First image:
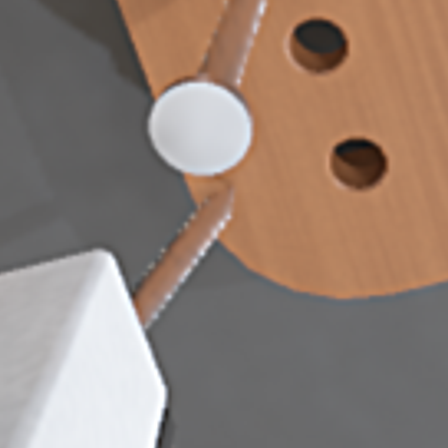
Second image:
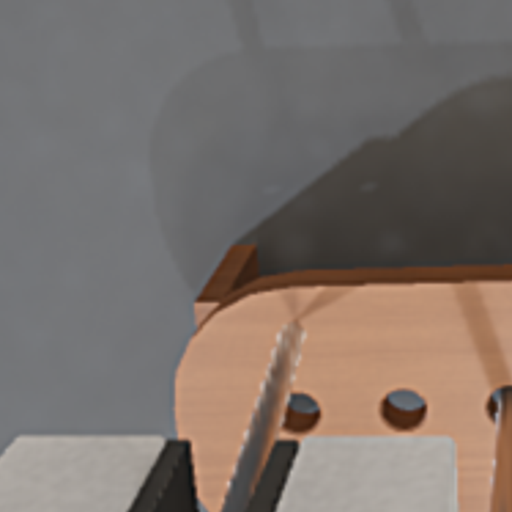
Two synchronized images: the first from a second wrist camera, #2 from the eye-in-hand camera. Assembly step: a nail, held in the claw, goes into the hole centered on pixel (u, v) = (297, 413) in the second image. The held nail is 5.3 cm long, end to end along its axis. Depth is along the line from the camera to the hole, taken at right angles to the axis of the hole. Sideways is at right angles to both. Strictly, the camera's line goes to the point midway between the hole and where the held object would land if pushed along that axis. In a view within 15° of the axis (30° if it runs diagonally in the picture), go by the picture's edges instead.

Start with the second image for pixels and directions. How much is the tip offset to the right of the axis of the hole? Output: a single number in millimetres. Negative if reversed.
-3.9

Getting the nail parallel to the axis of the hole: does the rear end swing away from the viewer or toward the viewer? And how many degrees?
12° away

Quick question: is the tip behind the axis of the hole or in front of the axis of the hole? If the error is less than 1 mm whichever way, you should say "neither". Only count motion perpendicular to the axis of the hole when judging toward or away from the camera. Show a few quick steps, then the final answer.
The second image: tip at (295, 321), hole at (297, 413)
The first image: tip at (232, 187), hole at (357, 164)
Let g be the gap along the axis, d the offset away from the second image's camera, and s the offset to the right in the second image
s ≈ -3.9 mm
In the second image it looks -8.5 mm out along the axis: 0.58 g + 0.81 d + 0.02 s = -8.5
In the first image it looks -10.6 mm across the axis (right is positive): 1.0 d + 0.03 s = -10.6
Solving: g = 0.1 mm, d = -10.5 mm
Answer: In front

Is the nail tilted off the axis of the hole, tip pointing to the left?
Yes
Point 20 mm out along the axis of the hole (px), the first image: (340, 307)
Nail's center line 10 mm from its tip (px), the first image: (190, 242)
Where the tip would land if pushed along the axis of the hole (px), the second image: (296, 320)
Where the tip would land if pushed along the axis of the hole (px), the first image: (233, 186)
